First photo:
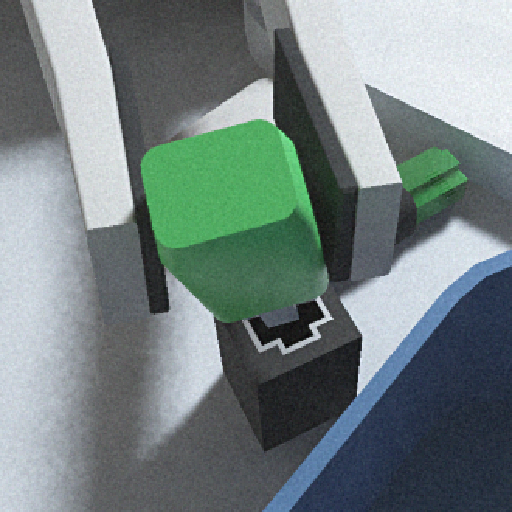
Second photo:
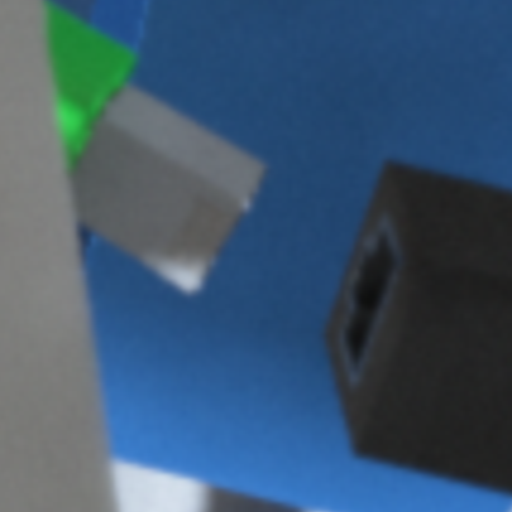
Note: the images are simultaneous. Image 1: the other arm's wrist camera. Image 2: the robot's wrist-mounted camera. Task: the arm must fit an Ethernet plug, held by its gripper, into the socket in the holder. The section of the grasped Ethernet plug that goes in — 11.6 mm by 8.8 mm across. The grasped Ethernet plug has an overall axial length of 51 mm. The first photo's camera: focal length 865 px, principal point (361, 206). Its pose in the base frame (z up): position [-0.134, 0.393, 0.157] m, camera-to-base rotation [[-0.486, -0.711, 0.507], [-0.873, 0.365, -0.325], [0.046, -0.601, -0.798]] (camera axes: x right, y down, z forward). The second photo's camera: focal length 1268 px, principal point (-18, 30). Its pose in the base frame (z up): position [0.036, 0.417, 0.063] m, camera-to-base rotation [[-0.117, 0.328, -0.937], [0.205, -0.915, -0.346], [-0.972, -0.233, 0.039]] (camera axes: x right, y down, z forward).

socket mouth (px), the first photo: (285, 315)
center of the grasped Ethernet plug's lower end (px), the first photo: (275, 289)
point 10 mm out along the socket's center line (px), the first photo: (283, 284)
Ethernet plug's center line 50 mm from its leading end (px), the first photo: (219, 184)
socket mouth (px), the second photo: (369, 300)
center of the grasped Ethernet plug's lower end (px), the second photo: (230, 230)
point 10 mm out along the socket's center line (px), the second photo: (259, 273)
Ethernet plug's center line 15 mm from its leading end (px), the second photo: (88, 143)
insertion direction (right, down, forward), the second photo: [0.97, 0.23, -0.04]
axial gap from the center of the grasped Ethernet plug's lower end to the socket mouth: 13 mm
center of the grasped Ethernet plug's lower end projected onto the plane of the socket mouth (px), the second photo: (373, 265)
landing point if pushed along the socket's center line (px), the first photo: (278, 331)
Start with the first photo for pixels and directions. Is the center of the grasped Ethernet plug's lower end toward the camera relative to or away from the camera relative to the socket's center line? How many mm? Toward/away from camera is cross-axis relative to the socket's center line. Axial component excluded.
toward, 3 mm
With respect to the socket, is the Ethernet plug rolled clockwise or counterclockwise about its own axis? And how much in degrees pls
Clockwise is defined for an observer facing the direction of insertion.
clockwise, 13°
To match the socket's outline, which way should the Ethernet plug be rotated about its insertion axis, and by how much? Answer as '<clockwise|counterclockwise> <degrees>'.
counterclockwise 13
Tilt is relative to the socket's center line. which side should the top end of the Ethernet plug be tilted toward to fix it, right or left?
right
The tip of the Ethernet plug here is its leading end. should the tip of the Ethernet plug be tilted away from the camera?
no
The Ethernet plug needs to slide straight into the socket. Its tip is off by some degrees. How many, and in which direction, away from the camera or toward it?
19 degrees, away from the camera.
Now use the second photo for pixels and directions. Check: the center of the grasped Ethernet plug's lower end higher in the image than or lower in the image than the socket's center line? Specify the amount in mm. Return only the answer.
higher, 3 mm
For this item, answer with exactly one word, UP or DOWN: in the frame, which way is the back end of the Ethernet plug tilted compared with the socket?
UP
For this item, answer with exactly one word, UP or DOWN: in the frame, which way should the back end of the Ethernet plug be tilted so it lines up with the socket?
DOWN
